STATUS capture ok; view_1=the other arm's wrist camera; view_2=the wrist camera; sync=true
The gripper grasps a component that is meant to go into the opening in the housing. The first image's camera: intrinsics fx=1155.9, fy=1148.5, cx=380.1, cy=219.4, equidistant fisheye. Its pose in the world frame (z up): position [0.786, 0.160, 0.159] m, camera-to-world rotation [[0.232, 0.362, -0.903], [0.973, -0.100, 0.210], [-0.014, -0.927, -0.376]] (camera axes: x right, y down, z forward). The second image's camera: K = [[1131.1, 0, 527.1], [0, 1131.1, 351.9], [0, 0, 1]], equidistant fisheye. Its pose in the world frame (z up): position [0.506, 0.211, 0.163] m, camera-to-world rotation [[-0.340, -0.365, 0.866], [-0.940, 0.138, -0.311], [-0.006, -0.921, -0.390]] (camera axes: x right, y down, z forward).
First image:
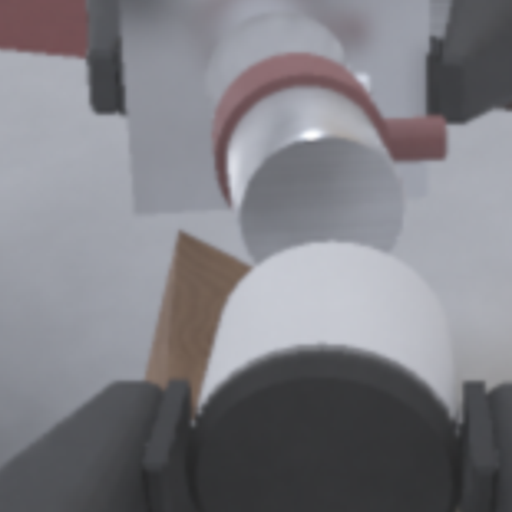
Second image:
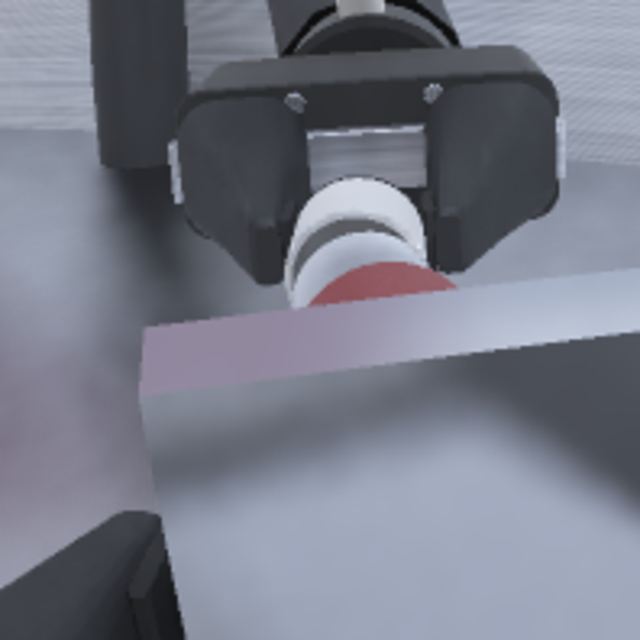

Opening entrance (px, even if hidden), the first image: (334, 346)
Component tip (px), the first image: (322, 214)
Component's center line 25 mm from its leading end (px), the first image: (301, 150)
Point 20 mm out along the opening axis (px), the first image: (340, 266)
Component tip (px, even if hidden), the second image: (363, 300)
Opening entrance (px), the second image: (355, 279)
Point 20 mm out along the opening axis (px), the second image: (352, 322)
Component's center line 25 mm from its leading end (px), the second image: (393, 366)
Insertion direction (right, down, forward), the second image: [-0.11, -0.38, 0.92]
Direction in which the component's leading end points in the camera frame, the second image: [-0.28, -0.37, 0.89]
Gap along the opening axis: 24 mm
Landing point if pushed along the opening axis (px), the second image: (367, 250)
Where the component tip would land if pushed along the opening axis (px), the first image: (311, 303)
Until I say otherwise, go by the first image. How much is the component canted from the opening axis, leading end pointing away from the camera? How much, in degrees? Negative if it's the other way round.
-1
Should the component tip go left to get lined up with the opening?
No
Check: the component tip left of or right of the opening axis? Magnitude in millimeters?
3 mm left
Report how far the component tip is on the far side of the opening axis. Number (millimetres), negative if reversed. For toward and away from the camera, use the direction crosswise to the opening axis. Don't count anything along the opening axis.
-5
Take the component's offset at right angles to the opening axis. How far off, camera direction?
5 mm too close to the camera.
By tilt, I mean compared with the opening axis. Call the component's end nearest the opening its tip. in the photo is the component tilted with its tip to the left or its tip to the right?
right
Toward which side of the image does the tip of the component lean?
Right
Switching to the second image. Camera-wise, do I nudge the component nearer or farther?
farther
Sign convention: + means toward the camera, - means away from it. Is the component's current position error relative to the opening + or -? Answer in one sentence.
The error is +.
